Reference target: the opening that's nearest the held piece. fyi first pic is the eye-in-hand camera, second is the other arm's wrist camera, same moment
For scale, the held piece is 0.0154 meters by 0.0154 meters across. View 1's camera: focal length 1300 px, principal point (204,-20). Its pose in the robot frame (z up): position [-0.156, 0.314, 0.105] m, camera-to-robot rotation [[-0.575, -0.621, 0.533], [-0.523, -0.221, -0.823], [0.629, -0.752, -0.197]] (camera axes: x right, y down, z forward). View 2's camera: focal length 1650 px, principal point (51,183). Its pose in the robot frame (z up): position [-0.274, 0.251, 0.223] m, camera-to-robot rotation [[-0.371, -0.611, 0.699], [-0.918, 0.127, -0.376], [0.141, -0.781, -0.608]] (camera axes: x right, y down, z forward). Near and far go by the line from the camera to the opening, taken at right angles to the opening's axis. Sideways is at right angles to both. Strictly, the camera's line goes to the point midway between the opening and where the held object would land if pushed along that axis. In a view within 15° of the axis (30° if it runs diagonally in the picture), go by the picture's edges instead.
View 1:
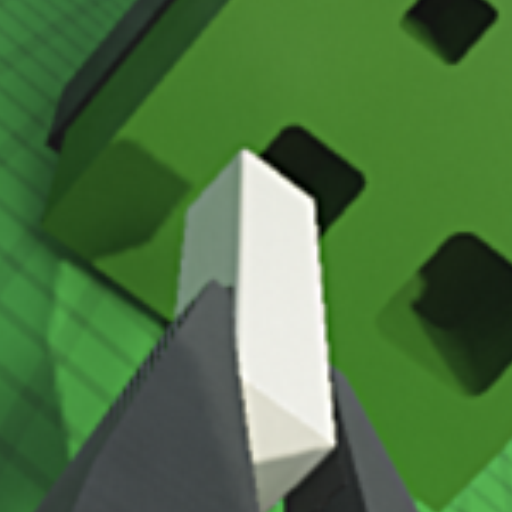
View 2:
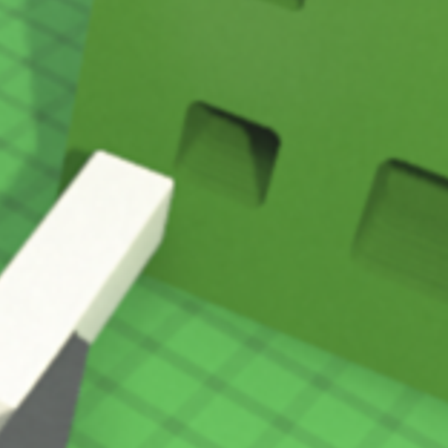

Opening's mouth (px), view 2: (226,155)
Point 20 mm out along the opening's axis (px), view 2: (187,209)
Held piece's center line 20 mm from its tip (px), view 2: (82,260)
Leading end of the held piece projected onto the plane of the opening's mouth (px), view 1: (246,158)
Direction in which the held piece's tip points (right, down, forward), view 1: [0.04, -0.30, 0.95]
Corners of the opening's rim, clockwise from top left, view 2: (189,96), (284,132), (261,212), (170,176)
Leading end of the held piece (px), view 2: (128,196)

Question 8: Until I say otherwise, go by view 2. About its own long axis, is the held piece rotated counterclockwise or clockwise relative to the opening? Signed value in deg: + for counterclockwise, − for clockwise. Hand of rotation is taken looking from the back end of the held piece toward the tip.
0
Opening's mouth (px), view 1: (298,187)
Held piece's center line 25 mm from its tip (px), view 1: (248,287)
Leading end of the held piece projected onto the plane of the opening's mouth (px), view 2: (172,141)
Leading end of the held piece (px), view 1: (249,207)
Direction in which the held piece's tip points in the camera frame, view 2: [0.44, -0.55, 0.71]
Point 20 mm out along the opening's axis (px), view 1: (306,236)

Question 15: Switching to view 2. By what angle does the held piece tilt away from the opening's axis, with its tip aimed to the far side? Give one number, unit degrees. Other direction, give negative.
-3

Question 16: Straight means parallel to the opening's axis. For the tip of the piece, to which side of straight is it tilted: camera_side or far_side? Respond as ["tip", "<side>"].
["tip", "camera_side"]
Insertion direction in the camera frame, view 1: [0.00, -0.25, 0.97]
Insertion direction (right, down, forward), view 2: [0.43, -0.50, 0.75]
